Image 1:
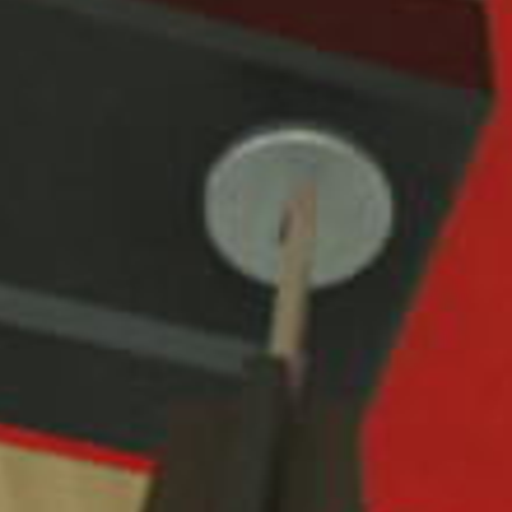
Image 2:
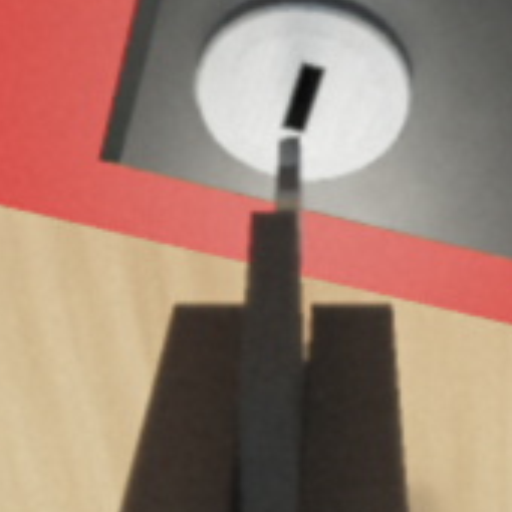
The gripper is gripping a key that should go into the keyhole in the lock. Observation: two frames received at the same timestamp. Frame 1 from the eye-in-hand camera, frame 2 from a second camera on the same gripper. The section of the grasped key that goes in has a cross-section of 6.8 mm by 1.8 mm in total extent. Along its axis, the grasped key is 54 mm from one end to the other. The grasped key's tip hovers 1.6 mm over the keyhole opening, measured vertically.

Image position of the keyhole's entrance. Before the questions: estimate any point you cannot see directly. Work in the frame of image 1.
(297, 215)

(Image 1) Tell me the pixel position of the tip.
(307, 191)

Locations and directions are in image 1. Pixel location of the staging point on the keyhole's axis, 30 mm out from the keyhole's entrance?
(281, 430)

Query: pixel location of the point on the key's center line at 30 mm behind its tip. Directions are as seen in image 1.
(274, 450)

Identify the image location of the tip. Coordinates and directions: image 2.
(290, 147)

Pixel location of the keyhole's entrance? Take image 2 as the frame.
(303, 98)

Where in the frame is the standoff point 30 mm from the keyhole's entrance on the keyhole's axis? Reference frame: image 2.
(278, 357)

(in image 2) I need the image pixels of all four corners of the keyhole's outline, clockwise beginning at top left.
(301, 60), (327, 67), (304, 134), (279, 128)

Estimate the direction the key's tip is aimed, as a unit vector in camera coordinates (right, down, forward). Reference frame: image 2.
[-0.05, -0.52, 0.85]

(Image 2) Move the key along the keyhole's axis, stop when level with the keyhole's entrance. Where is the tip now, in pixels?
(291, 135)

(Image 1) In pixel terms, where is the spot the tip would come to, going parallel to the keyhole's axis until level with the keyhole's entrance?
(307, 181)

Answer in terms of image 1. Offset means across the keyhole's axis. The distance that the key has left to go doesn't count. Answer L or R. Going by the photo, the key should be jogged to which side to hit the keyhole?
L

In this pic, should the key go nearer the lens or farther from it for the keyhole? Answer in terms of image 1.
Farther

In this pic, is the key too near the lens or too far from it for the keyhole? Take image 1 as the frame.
Too near

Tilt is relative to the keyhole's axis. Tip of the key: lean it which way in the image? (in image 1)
Left

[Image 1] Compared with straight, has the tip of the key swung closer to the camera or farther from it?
closer

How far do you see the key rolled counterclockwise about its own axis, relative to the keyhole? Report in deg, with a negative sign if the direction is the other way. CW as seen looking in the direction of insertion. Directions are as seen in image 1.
18

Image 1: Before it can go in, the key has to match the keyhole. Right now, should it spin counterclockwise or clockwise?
clockwise

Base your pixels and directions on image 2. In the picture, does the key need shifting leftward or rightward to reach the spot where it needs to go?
It needs shifting rightward.

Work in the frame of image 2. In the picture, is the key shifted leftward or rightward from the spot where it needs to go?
It's shifted leftward.
